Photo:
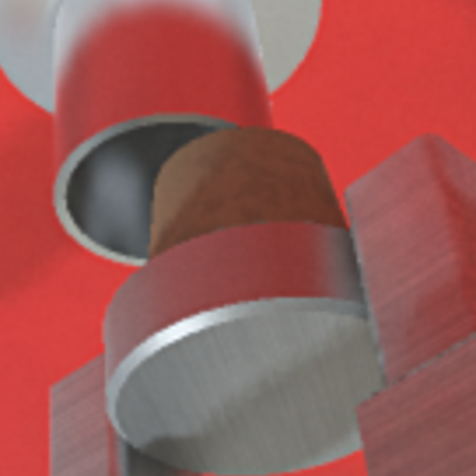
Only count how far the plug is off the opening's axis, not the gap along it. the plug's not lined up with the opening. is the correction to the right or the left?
to the left
